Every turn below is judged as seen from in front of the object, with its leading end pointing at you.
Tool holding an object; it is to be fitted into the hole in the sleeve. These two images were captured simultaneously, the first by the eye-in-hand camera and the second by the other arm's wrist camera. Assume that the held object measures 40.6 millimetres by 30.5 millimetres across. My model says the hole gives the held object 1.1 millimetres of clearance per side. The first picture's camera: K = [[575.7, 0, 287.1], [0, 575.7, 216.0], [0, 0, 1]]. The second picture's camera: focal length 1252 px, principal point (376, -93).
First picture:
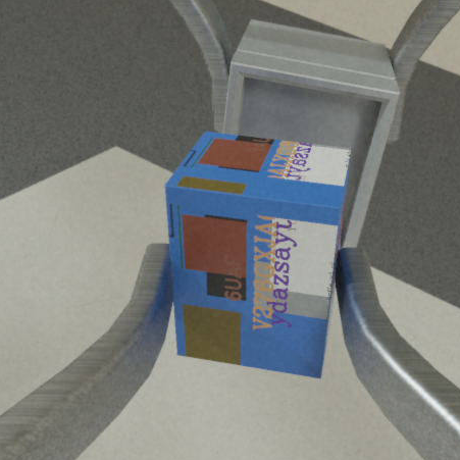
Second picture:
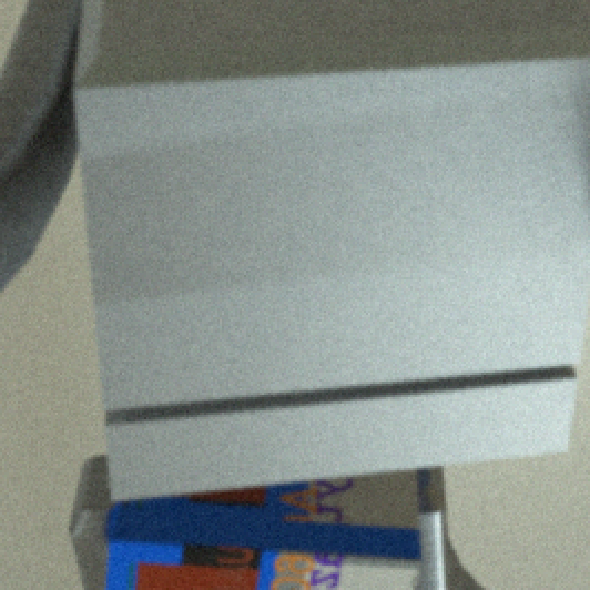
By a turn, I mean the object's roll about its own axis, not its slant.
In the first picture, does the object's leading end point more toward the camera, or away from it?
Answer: away
